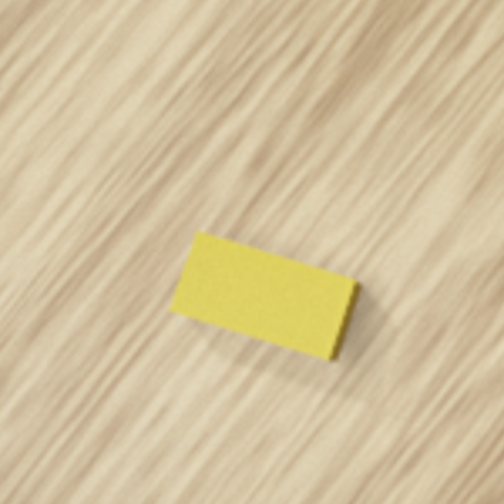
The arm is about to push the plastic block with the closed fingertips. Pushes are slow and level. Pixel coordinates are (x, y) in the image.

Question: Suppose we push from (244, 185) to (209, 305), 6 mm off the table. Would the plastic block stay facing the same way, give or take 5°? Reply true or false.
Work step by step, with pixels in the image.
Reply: In the image, it goes mostly down.
The center of mass is at (268, 297).
The push's line passes left of the center of mass.
Pushing down, left of the center of mass, turns it counterclockwise.
Answer: false
